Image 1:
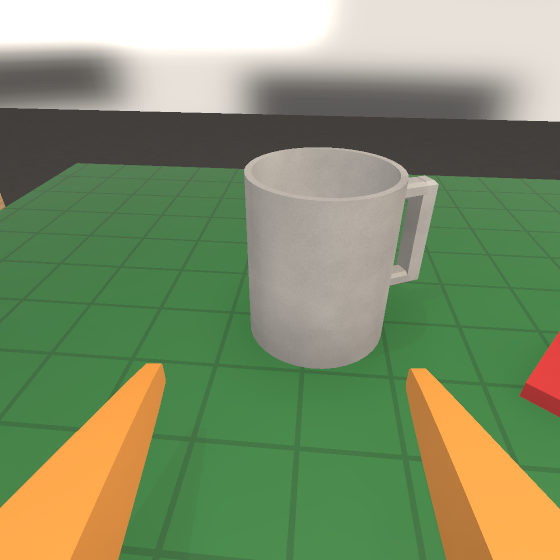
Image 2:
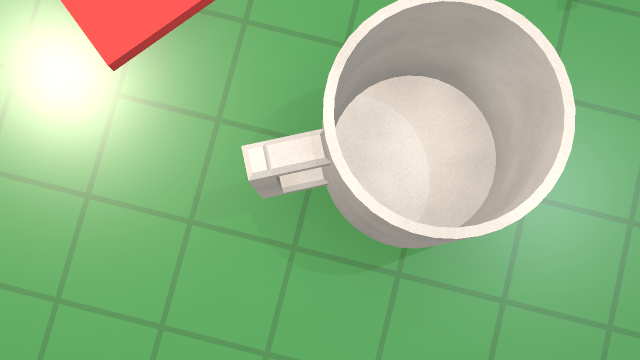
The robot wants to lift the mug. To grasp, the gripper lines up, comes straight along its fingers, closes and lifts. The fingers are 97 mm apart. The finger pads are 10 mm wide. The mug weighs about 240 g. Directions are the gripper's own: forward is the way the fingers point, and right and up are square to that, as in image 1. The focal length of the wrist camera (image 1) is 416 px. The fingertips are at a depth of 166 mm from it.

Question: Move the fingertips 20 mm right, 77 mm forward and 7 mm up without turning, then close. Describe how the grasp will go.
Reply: It's held firmly, and lifts cleanly.

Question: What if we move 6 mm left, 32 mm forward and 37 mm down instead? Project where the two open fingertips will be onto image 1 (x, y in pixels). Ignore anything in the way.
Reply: (179, 377) and (369, 381)

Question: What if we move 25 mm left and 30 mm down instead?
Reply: (116, 419) and (337, 423)

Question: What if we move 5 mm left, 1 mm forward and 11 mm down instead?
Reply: (155, 389) and (389, 393)

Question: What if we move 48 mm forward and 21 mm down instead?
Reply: (193, 333) and (379, 336)

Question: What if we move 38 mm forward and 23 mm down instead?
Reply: (189, 350) and (381, 353)
